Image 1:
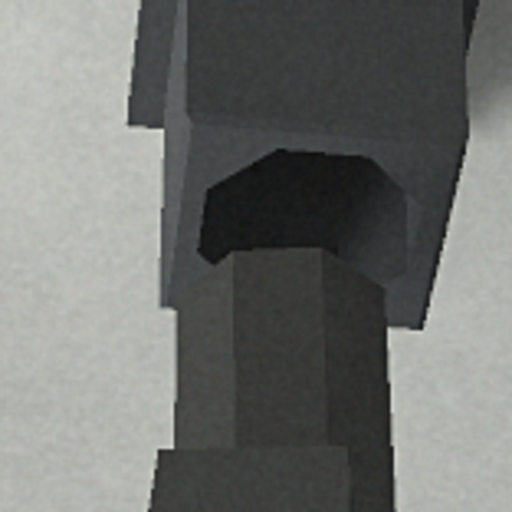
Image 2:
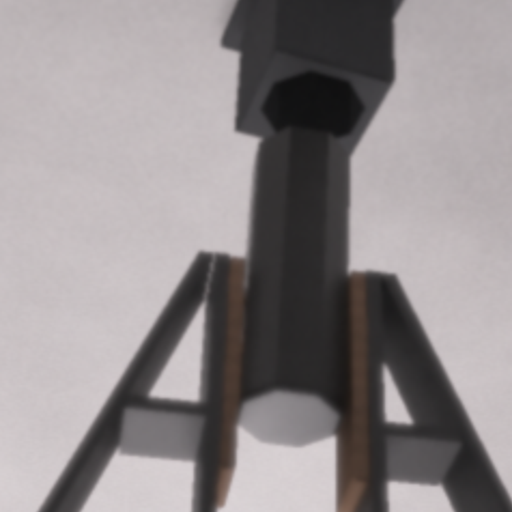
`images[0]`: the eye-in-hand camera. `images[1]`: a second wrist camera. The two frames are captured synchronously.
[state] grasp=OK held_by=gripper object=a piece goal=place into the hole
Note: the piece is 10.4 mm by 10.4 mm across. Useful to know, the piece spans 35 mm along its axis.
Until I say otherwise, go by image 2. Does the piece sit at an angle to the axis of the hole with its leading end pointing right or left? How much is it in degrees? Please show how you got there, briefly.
Leading end at (301, 158)
30 mm back along its center line: (290, 380)
If it were straight, that would be at (294, 383)
The difference has a component of 4.4 px left
At about 10.25 px/mm, that's 4.4 / 10.25 = 0.4 mm
Its tail end leans asin(0.4 / 30) = 1° that way, so its leading end points right
So: Right, 1 degree
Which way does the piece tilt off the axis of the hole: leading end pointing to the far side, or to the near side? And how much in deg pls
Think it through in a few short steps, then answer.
If it were straight, the piece would be seen about 47° from end-on
It's seen about 46° from end-on
Its tail end leans 47 - 46 = 1° to the near side, so its leading end points to the far side
So: Far side, 1 degree
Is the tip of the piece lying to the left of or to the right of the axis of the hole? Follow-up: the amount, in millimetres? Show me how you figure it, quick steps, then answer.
Leading end at (301, 158), hole at (312, 108)
Gap along the axis ≈ 6.6 mm
Pushed straight in, it lands at (302, 116)
Its miss has a component of 9.8 px left
Scale that way ≈ 8.78 px/mm
Offset = 9.8 / 8.78 = 1.1 mm
So: Left, 1.1 mm
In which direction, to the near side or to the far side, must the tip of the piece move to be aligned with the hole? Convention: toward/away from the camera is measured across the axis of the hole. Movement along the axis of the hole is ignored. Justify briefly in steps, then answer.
Image 2: leading end at (301, 158), hole at (312, 108)
Image 1: leading end at (282, 314), hole at (308, 230)
Let g be the gap along the axis, d the offset away from image 2's camera, and s the offset to the right in image 2
s ≈ -1.1 mm
In image 2 it looks 5.5 mm out along the axis: 0.7 g + 0.71 d = 5.5
In image 1 it looks -1.4 mm across the axis (right is positive): -0.98 d + 0.2 s = -1.4
Solving: g = 6.6 mm, d = 1.2 mm
So: Near side
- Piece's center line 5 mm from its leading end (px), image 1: (283, 388)
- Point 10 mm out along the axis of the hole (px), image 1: (310, 376)
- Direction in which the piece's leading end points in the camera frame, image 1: [0.00, -0.78, 0.63]
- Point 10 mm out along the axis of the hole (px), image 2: (311, 174)
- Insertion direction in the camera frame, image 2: [0.03, -0.79, 0.61]
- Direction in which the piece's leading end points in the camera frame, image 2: [0.05, -0.78, 0.63]
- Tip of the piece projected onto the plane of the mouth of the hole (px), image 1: (282, 219)
